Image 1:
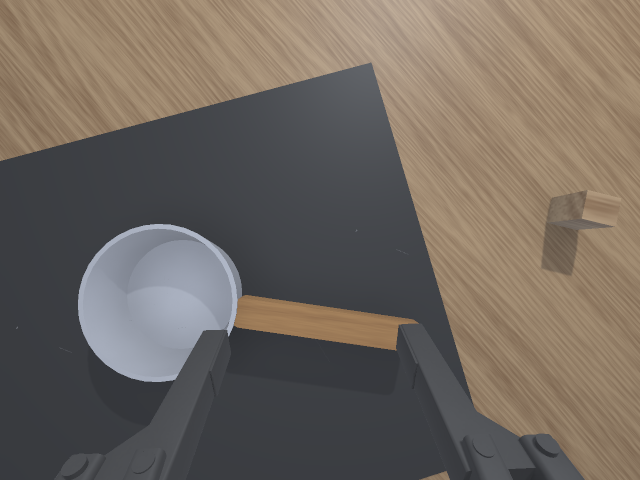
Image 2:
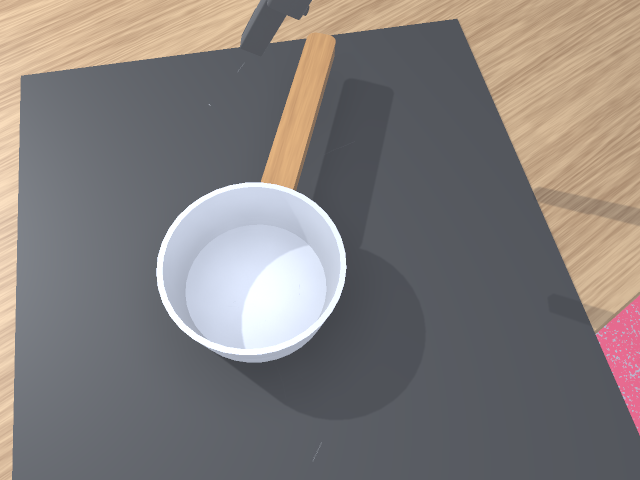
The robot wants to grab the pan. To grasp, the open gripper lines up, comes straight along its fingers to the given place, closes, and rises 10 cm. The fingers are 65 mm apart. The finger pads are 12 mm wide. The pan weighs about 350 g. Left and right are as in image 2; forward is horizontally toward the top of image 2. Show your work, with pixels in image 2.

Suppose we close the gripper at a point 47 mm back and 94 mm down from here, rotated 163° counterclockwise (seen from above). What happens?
Open fingertips: (243, 207) and (282, 128)
Their height above the table: 48 mm
Way in: clear.
Between the pads: nothing. They close 4 mm short of it.
Answer: The fingers miss it, and close on air.
